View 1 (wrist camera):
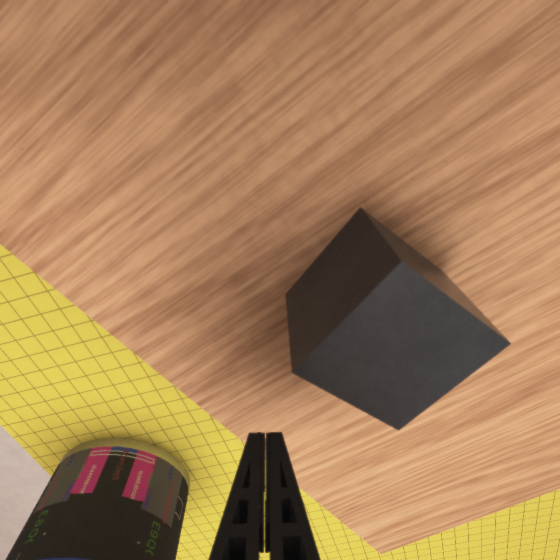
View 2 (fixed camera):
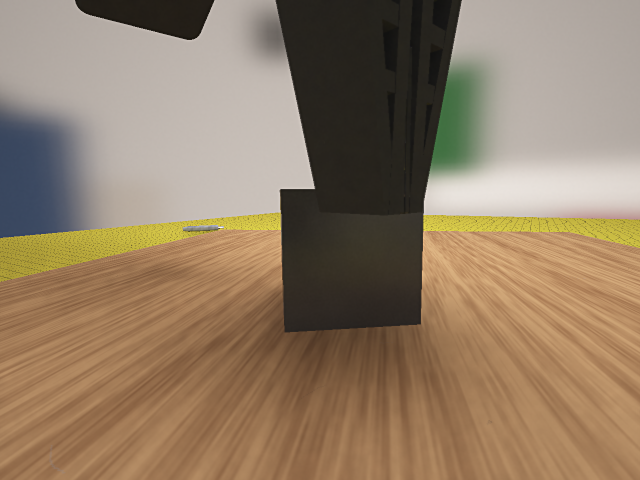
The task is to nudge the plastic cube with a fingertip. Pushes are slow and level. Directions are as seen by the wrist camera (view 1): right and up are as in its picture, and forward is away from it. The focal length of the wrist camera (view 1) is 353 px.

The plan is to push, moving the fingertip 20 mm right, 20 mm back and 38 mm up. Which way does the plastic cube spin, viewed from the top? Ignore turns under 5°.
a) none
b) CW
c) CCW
b

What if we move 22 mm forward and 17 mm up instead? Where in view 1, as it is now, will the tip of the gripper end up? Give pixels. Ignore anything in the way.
(267, 385)

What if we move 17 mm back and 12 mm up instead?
(263, 436)

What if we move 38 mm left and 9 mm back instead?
(154, 460)

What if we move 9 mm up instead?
(265, 423)

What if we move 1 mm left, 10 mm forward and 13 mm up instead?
(264, 403)

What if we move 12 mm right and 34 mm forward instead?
(293, 413)
